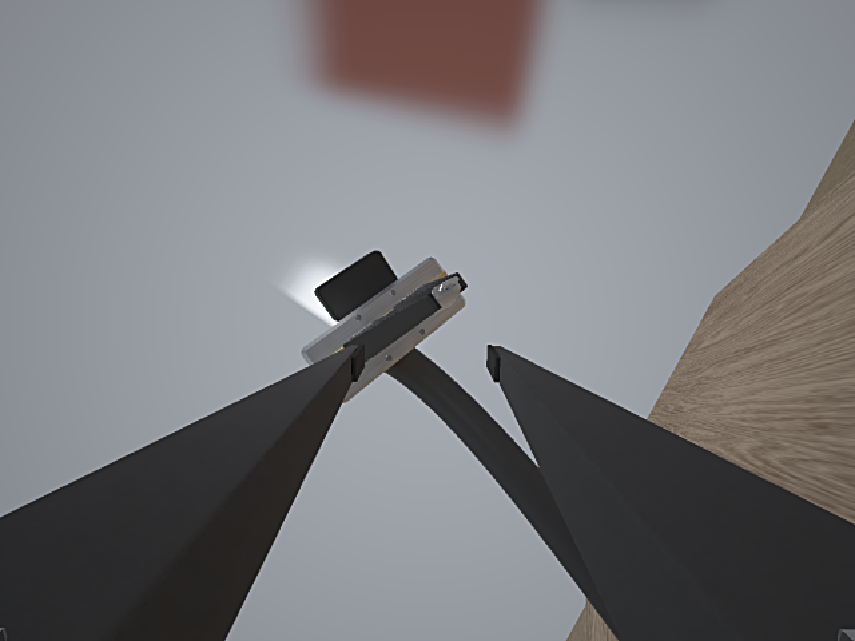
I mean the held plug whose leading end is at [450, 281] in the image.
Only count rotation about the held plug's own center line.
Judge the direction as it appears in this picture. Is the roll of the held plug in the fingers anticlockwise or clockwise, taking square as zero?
Clockwise
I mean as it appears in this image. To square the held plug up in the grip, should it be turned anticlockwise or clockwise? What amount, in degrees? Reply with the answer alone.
Anticlockwise, 11 deg
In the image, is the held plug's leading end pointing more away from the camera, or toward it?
Toward
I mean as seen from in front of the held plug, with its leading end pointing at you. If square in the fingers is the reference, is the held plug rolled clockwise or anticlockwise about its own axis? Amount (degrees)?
Clockwise, 11 deg
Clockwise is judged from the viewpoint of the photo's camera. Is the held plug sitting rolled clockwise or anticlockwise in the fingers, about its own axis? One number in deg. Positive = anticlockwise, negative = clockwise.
-11
